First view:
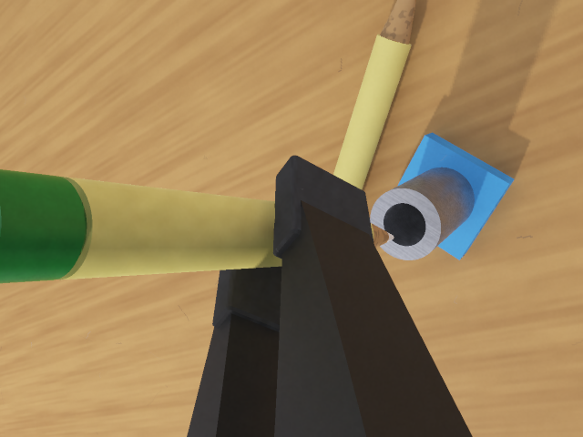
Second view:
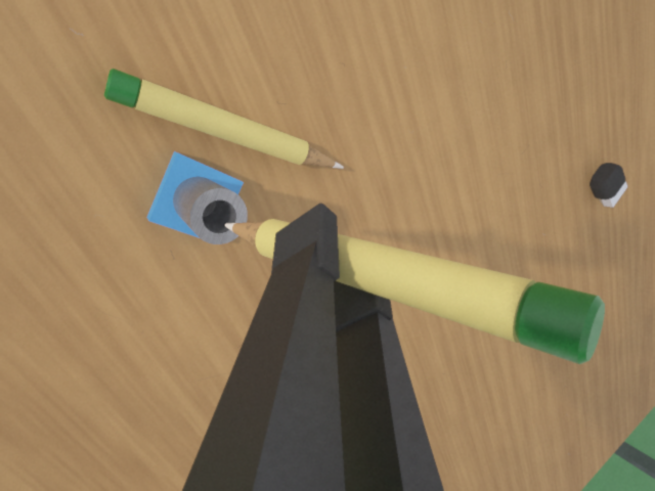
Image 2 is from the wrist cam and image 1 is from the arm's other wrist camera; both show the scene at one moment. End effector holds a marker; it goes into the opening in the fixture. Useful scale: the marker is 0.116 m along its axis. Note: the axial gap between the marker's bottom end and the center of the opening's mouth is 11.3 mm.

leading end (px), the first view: (391,237)
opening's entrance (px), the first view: (404,224)
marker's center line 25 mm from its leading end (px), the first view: (352,236)
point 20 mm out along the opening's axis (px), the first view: (376,243)
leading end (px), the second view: (226,225)
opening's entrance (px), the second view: (219,216)
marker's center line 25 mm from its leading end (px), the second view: (269,237)
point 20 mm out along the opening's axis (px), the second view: (235,228)
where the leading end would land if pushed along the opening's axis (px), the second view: (218,218)
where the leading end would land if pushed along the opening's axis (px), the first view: (406,227)

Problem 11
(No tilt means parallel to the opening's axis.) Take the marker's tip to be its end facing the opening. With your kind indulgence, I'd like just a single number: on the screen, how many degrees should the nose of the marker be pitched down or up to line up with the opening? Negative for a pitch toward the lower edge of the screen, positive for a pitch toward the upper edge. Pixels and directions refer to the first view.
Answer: +16°

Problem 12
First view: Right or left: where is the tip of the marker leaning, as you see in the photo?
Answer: right

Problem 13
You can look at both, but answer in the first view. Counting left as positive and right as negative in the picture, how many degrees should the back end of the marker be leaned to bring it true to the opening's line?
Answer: -2°

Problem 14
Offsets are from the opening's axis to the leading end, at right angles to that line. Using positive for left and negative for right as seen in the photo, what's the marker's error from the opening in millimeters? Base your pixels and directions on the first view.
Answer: -0.7 mm

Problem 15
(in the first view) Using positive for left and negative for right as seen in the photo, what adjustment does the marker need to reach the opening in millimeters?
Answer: +0.7 mm

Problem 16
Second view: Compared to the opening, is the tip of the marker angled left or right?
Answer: Left.

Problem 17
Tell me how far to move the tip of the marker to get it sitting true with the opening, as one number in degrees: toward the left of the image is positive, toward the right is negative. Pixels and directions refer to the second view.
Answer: -16°
